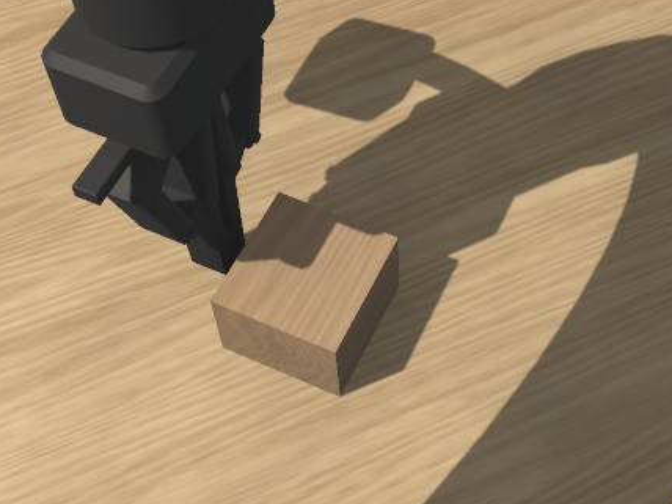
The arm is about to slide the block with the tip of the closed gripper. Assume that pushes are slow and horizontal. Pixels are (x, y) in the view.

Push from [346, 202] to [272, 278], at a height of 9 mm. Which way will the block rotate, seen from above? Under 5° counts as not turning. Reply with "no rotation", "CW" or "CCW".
CCW
